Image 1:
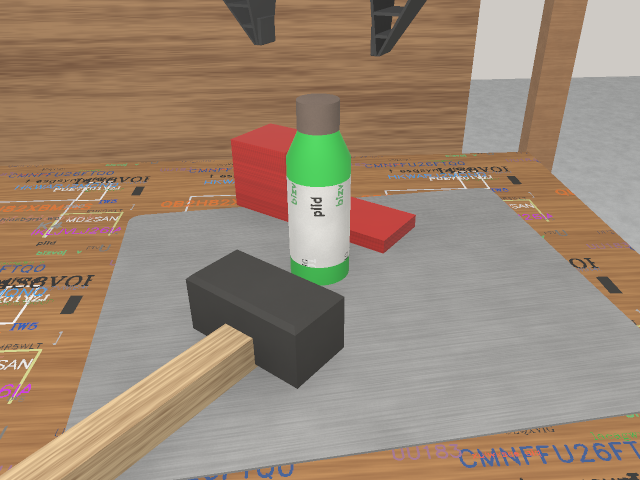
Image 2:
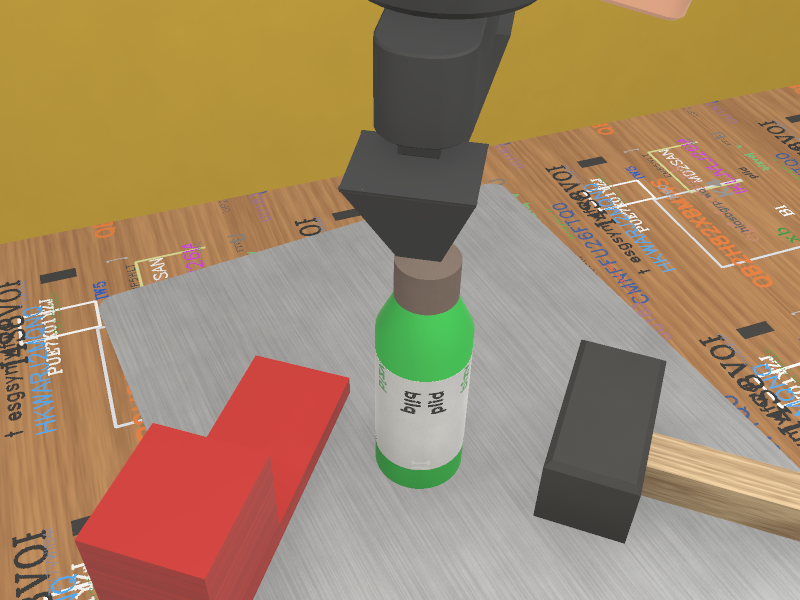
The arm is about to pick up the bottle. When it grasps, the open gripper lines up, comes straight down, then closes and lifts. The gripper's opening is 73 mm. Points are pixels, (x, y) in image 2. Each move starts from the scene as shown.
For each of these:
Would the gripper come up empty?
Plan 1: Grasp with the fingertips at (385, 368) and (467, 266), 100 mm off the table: No.
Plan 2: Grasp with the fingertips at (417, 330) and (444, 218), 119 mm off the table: No.
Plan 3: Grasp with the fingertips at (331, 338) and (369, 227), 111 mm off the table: Yes.
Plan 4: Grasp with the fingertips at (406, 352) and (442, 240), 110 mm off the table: No.
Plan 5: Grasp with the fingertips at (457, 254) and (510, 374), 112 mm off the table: Yes.
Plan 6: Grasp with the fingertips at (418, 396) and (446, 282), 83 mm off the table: No.
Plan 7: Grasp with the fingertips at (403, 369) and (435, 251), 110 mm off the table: No.
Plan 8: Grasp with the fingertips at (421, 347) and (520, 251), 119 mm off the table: Yes.
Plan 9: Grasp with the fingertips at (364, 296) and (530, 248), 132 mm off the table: Yes.
